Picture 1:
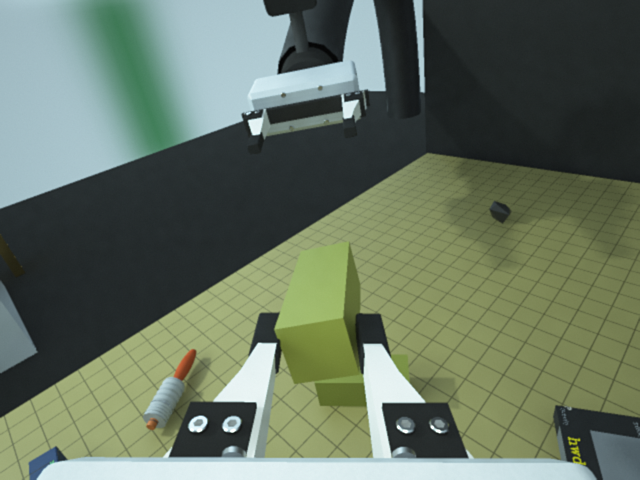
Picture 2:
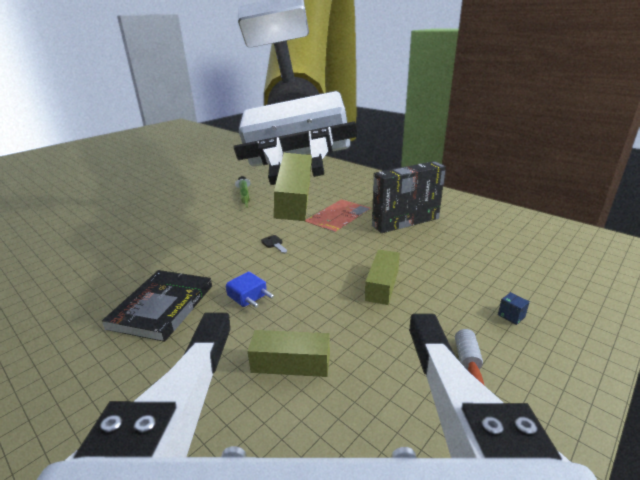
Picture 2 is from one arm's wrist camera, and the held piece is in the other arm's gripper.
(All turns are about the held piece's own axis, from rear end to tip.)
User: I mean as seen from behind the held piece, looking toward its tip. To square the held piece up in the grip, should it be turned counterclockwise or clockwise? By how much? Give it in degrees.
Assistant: Clockwise, 15.4 degrees
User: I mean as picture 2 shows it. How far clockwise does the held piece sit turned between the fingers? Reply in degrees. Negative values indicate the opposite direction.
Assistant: 15.4
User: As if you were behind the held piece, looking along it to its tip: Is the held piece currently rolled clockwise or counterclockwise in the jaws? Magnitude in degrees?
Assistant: Counterclockwise, 15.4 degrees
